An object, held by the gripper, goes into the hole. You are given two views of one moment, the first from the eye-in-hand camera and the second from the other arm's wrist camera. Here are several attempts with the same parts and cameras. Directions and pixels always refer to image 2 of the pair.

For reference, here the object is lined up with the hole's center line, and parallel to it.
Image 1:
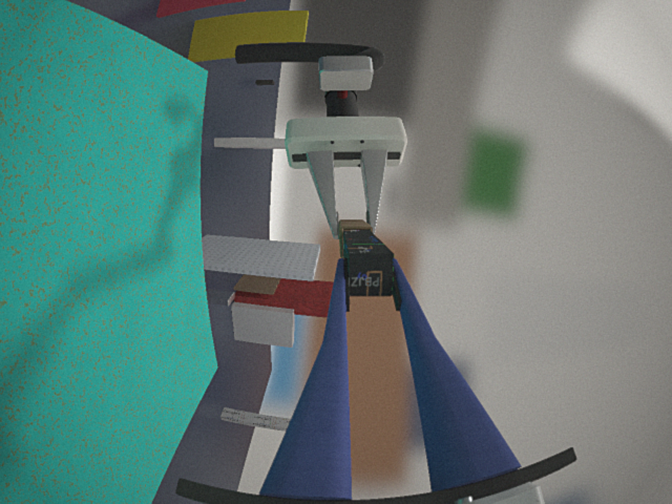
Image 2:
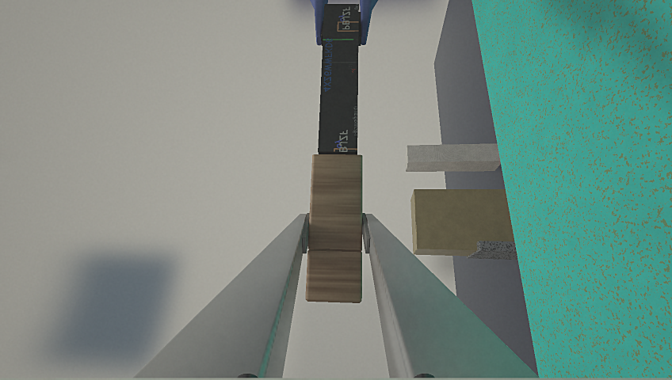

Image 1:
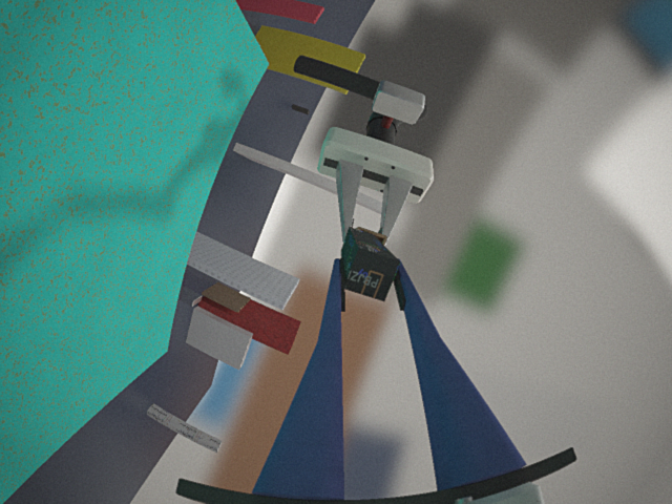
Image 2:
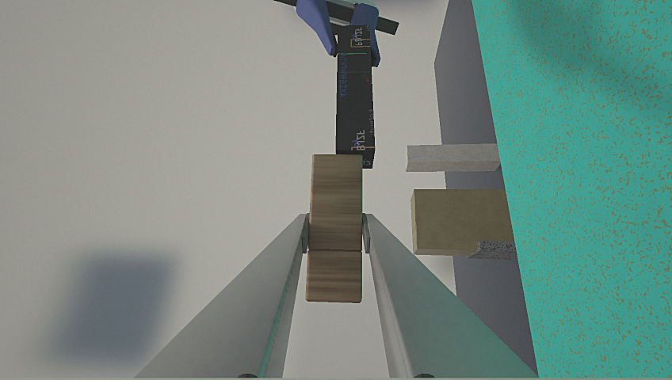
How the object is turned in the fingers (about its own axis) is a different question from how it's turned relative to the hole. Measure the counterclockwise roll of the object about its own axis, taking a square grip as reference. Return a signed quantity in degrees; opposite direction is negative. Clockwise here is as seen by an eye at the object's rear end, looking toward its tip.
-19
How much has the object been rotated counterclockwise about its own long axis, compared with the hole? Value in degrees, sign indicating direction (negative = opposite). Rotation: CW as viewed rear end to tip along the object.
0
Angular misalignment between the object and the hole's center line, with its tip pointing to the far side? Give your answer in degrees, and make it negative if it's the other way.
-10
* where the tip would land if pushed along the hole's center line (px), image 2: (354, 163)

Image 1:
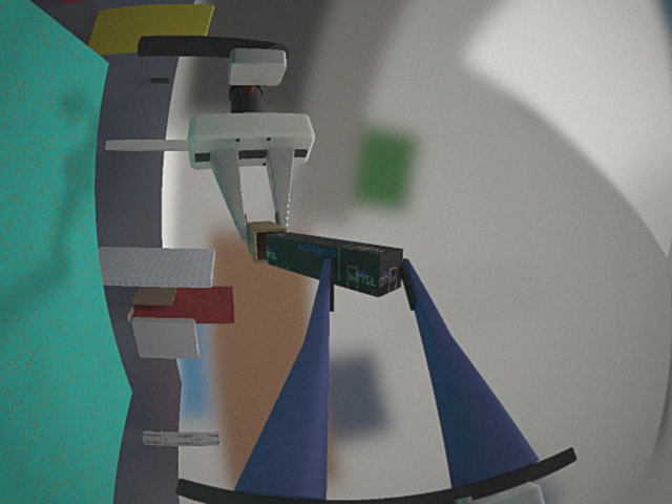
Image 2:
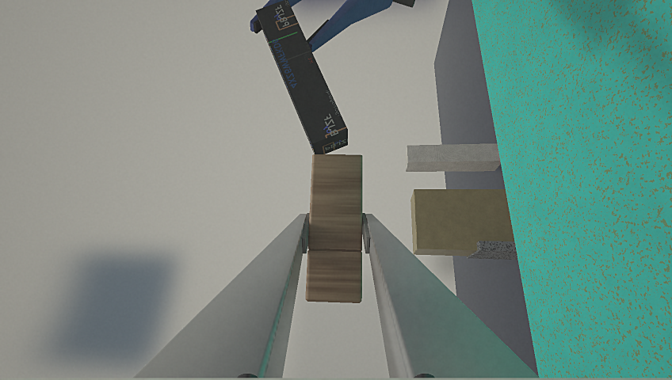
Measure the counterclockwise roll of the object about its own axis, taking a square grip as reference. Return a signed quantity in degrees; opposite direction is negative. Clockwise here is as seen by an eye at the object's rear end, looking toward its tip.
0
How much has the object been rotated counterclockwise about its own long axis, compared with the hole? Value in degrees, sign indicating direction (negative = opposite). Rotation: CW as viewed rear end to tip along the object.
0
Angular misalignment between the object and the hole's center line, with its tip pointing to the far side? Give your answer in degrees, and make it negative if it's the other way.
-2
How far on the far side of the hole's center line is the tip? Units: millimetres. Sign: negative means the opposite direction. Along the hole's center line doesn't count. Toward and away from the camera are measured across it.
+0.3
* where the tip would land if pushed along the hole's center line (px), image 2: (330, 162)

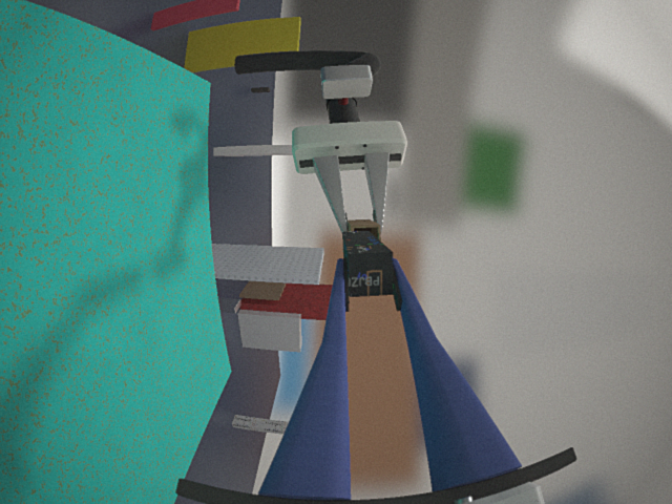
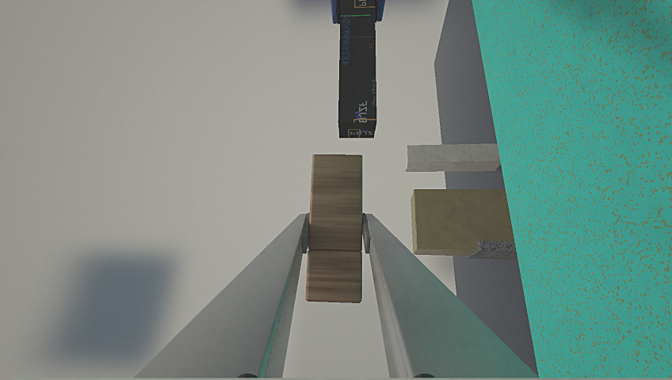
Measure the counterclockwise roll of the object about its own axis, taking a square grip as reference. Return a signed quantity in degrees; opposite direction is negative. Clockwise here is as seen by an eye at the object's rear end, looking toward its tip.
+2
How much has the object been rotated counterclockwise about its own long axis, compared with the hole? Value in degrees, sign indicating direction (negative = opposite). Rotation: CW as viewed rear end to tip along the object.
0
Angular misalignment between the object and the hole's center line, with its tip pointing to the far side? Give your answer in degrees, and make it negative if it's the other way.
0
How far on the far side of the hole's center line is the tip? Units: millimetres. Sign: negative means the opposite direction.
+0.4
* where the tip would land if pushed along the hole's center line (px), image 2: (356, 163)

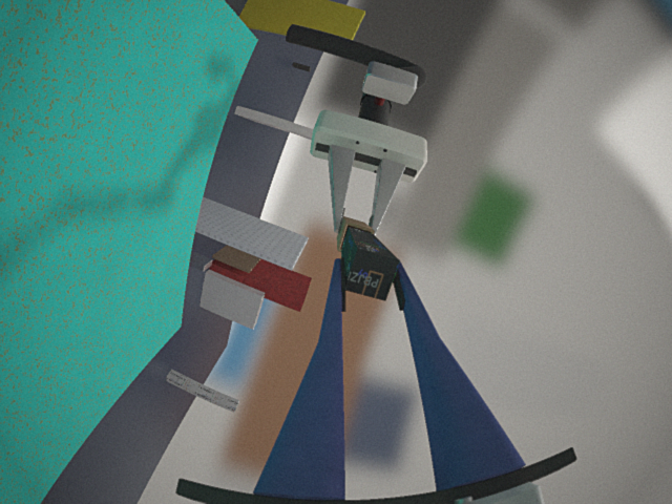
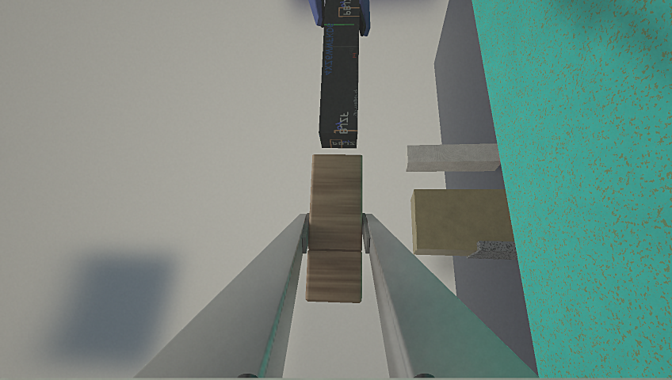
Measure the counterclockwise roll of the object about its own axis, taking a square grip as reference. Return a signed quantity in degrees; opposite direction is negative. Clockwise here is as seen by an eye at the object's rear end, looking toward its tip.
-16
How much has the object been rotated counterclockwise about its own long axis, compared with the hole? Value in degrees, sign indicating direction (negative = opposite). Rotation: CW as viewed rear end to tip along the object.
0
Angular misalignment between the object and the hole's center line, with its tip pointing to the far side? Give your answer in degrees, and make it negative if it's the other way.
0
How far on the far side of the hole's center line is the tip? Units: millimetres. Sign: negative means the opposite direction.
0.0
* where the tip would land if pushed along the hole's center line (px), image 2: (338, 163)
